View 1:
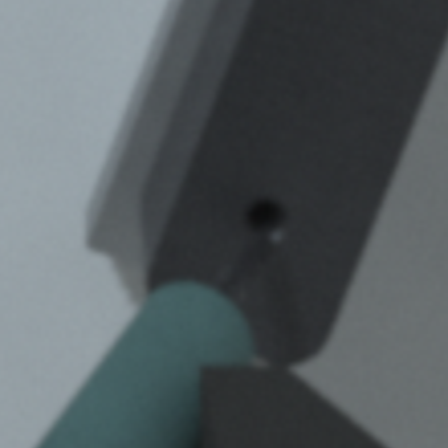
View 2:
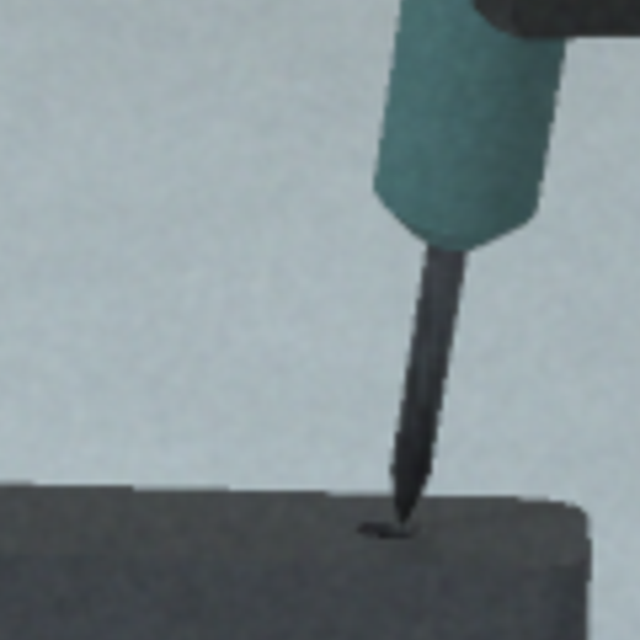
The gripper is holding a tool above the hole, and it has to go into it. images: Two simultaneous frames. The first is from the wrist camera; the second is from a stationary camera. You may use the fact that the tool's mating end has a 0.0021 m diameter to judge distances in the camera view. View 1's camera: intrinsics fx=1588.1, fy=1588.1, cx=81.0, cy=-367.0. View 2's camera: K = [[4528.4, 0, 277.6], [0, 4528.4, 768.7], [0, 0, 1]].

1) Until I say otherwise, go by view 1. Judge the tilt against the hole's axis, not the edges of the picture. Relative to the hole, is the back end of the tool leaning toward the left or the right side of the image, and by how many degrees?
Toward the left side, 20 degrees
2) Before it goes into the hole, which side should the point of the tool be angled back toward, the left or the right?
It should be angled back toward the left.
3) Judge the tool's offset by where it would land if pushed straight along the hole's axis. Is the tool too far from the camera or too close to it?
Too far from the camera, by 0.7 mm.
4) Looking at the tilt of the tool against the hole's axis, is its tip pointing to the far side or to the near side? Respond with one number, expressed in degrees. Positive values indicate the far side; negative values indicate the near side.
+6
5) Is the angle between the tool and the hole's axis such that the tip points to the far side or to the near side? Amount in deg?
6° to the far side
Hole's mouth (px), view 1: [266, 220]
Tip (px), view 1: [267, 229]
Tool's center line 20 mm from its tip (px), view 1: [192, 347]
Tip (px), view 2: [401, 524]
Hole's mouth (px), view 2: [390, 529]
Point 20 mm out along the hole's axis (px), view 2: [399, 148]
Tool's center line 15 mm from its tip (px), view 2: [442, 277]
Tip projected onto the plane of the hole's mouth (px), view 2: [401, 528]
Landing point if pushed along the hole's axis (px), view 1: [267, 228]
